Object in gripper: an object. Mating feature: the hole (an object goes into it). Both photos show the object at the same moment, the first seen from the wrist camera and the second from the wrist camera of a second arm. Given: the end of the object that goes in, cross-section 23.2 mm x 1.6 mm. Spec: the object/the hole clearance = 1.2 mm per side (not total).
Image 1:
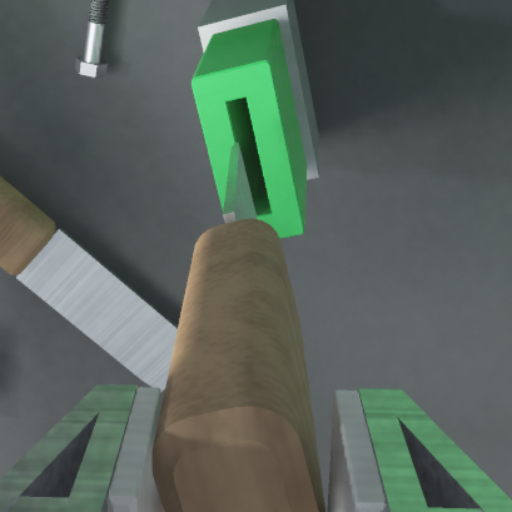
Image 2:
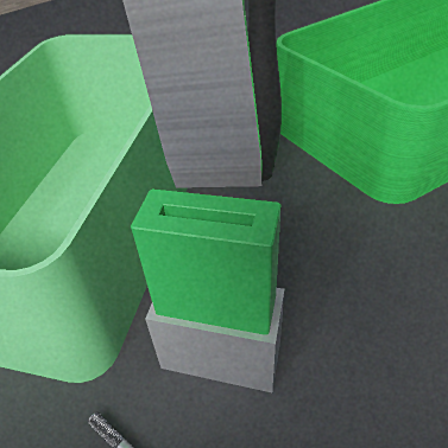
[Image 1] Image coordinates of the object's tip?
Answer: (249, 195)

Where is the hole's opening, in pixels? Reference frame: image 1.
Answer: (249, 159)

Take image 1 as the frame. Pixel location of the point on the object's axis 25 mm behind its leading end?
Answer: (249, 226)

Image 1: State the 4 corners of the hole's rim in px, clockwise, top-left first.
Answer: (226, 101), (246, 97), (271, 213), (253, 217)

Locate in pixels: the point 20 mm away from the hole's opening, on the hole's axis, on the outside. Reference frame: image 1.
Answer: (243, 193)

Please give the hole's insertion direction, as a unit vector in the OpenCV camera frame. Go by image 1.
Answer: [0.15, -0.53, 0.84]

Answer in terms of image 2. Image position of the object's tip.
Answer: (217, 186)

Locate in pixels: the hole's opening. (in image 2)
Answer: (205, 214)

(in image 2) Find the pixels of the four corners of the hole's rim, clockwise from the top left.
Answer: (163, 204), (254, 214), (251, 225), (158, 214)

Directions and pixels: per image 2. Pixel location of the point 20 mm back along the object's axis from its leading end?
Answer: (203, 111)

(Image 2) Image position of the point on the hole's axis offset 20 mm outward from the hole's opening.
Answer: (198, 153)

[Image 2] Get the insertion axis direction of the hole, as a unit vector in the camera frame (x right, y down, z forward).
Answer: [0.10, 0.71, 0.70]

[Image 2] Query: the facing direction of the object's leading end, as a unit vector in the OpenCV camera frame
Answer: [0.20, 0.77, 0.60]

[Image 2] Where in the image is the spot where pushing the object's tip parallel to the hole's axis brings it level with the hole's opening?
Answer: (220, 216)

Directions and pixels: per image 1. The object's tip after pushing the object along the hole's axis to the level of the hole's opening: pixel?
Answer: (252, 177)

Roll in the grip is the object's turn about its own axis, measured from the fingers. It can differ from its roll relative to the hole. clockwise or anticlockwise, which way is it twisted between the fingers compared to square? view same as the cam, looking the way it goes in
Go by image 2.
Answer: anticlockwise

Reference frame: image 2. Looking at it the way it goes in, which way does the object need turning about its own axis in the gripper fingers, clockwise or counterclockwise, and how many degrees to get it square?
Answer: 14° clockwise

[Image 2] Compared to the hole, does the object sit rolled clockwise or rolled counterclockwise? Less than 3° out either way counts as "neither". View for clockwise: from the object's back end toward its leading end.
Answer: neither

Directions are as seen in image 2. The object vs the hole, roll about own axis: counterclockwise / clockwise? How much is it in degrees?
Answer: 1° counterclockwise

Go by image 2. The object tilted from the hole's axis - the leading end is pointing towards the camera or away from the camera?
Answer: towards

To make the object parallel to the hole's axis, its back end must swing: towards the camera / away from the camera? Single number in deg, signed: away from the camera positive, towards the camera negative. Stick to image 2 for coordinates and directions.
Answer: -7

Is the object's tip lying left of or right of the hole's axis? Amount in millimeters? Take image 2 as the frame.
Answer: 3.8 mm right

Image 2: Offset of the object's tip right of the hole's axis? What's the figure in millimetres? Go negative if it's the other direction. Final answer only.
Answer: 3.8

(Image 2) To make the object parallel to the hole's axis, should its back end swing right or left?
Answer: right

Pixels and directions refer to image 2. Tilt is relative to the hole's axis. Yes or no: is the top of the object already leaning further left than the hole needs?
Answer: yes

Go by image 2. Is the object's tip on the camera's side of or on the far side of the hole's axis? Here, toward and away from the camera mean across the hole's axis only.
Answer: camera's side

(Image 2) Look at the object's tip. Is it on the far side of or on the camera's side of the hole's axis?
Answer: camera's side

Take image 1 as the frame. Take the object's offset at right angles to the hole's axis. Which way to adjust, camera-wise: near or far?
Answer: Near.
